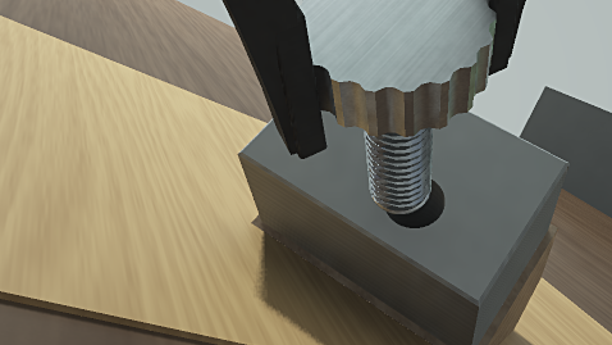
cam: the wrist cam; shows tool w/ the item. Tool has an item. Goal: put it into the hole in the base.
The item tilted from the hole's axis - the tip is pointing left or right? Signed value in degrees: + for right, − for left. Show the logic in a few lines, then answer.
Tip at [400, 189]
50 mm back along its center line: [395, 55]
If it were straight, that would be at [396, 60]
The difference has a component of 0.8 px left
At about 4.98 px/mm, that's 0.8 / 4.98 = 0.2 mm
Its tail end leans asin(0.2 / 50) = 0° that way
=> 0

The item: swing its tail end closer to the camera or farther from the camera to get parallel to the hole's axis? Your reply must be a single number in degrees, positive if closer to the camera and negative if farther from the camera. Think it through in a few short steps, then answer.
If it were straight, the item would be seen about 31° from end-on
It's seen about 32° from end-on
Its tail end leans 32 - 31 = 1° farther from the camera, so its tip points closer to the camera
=> 1

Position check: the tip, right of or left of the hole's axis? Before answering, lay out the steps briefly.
Tip at [400, 189], hole at [414, 200]
Gap along the axis ≈ 7.2 mm
Pushed straight in, it lands at [400, 203]
Its miss has a component of 13.7 px left
Scale that way ≈ 3.77 px/mm
Offset = 13.7 / 3.77 = 3.6 mm
=> left

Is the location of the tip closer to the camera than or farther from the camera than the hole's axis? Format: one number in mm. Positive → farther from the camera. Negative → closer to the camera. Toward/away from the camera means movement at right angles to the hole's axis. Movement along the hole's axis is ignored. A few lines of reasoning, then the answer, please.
Tip at [400, 189], hole at [414, 200]
Gap along the axis ≈ 7.2 mm
Pushed straight in, it lands at [400, 203]
Its miss has a component of 2.0 px closer to the camera
Scale that way ≈ 3.32 px/mm
Offset = 2.0 / 3.32 = 0.6 mm
=> -0.6
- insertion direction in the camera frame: [0.01, 0.62, 0.78]
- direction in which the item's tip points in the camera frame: [0.01, 0.64, 0.77]
